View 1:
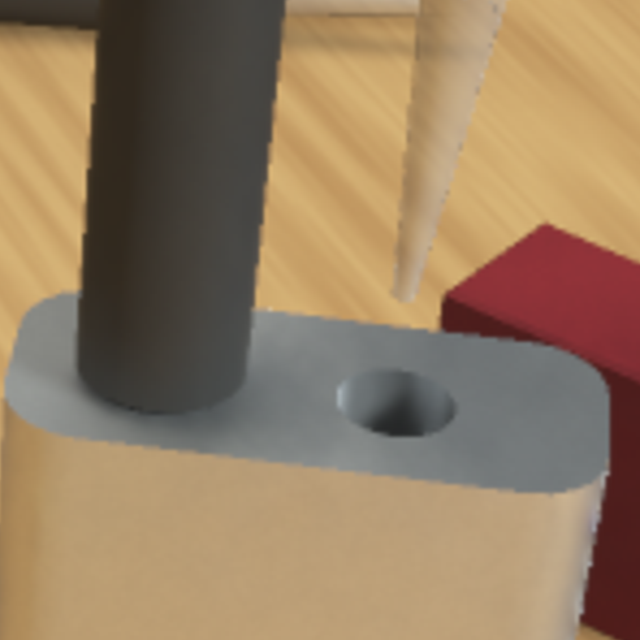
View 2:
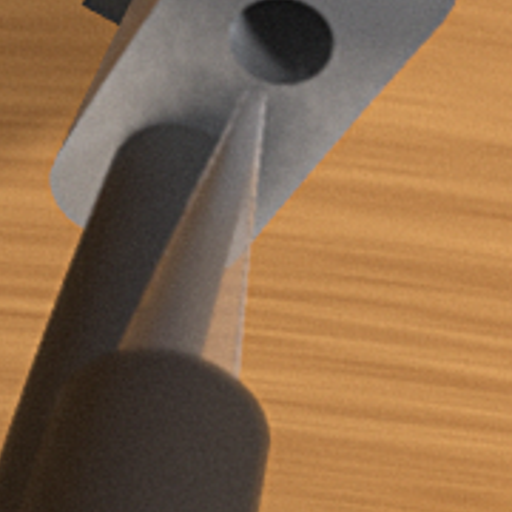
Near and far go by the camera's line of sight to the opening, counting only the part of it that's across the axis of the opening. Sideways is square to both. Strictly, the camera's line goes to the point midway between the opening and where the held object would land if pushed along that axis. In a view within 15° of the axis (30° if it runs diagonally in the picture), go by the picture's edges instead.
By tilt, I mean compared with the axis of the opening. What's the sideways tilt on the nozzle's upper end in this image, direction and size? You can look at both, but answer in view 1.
Right, 3.0°
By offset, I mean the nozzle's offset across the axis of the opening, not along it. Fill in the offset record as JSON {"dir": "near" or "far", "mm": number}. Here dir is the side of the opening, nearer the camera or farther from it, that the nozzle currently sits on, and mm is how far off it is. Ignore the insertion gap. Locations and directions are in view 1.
{"dir": "far", "mm": 0.6}
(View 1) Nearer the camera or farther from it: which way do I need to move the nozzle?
Nearer the camera.
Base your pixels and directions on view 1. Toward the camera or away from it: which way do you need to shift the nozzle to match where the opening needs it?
Toward
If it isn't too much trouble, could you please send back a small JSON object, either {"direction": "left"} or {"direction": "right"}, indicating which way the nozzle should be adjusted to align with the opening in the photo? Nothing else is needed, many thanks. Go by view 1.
{"direction": "right"}
